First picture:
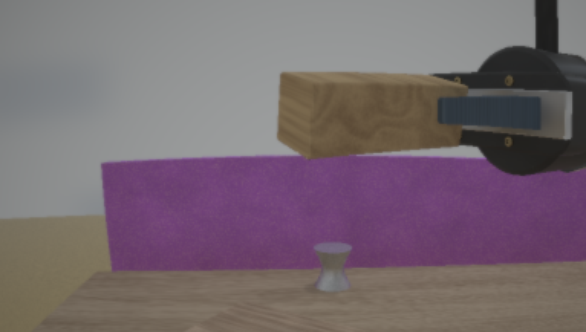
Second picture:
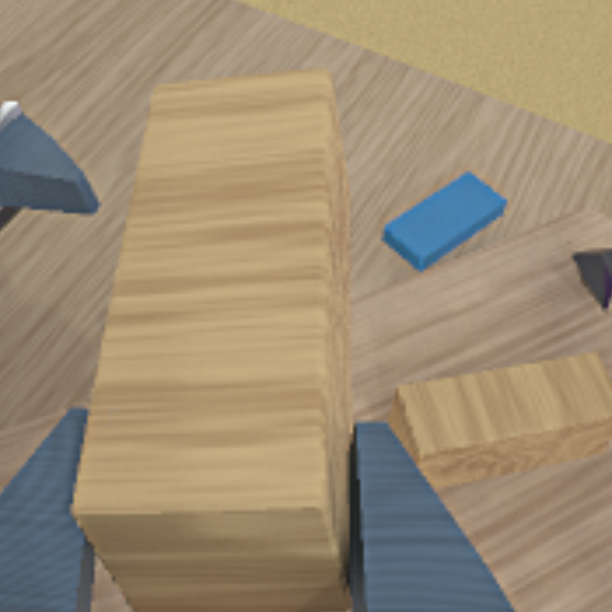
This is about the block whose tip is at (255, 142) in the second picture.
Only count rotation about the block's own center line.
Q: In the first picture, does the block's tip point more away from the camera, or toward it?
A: Toward
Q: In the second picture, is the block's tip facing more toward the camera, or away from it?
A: Away
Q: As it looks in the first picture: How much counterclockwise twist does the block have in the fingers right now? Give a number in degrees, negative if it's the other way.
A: -13
